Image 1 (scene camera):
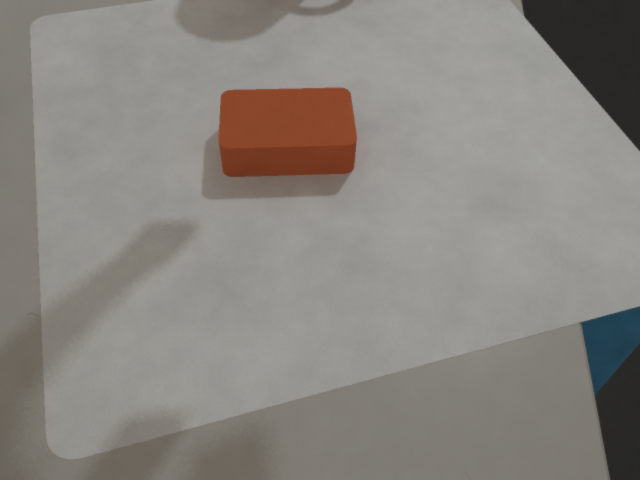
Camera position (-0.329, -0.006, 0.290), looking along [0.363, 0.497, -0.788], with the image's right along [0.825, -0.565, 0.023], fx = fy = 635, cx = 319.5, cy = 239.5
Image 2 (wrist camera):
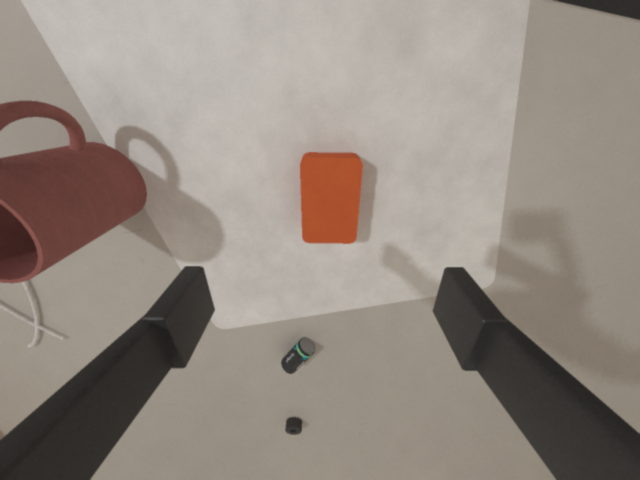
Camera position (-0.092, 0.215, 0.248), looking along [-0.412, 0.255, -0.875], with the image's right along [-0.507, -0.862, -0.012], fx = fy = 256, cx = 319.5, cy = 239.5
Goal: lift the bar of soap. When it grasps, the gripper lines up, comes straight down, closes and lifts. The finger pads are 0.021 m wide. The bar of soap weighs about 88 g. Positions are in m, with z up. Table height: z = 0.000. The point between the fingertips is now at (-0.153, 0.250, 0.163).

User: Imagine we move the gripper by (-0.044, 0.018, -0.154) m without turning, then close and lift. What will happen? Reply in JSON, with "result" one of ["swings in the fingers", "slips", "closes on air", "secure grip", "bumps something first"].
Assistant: {"result": "secure grip"}

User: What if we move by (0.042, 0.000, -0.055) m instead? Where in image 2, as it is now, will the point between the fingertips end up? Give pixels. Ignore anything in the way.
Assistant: (285, 171)

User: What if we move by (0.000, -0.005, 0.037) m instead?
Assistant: (338, 366)

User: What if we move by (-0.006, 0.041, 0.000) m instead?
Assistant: (253, 332)

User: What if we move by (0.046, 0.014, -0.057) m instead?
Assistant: (259, 176)
